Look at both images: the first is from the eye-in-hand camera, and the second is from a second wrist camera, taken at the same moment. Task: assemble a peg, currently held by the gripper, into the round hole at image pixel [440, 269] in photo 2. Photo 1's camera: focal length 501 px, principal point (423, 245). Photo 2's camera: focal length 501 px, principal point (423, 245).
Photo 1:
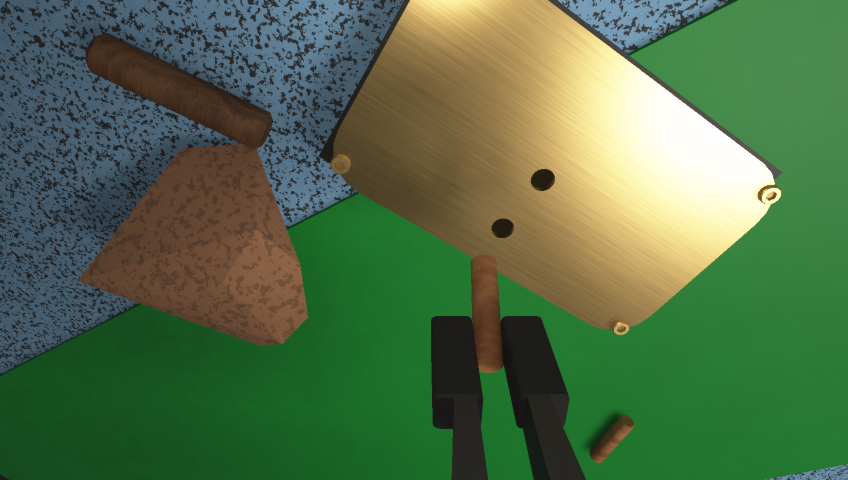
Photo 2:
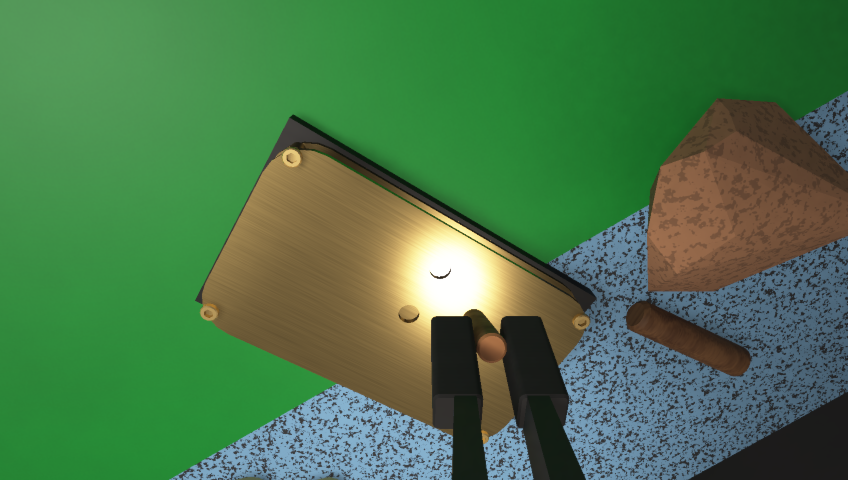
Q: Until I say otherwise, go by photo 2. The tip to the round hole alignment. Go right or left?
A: Left

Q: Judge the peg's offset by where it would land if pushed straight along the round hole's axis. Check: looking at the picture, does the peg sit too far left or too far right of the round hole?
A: Too far right
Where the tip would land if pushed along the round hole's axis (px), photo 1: (478, 217)
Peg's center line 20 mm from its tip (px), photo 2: (484, 337)
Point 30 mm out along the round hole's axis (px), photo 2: (448, 317)
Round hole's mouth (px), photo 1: (502, 228)
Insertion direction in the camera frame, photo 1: [0.04, -0.52, 0.85]
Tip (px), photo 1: (483, 261)
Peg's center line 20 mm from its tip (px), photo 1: (486, 326)
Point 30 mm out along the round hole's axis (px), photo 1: (512, 283)

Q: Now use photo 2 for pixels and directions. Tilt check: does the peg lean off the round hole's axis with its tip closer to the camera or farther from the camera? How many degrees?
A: 20° farther

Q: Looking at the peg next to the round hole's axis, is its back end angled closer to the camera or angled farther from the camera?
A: Closer
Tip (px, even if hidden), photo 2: (473, 320)

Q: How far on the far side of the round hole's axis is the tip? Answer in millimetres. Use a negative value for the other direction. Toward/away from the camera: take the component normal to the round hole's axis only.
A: 5

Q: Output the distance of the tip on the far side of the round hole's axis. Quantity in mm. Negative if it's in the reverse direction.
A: 5
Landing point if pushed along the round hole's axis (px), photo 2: (463, 279)
